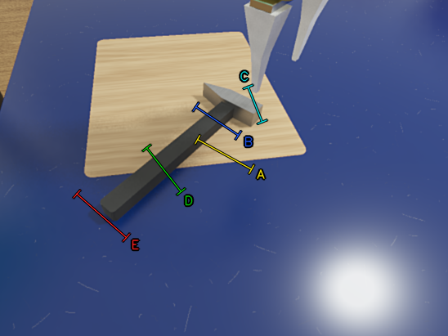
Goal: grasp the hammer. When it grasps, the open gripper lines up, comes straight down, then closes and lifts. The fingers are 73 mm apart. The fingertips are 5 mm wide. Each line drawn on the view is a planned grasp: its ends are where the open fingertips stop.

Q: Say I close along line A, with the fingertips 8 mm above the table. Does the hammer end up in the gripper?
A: No
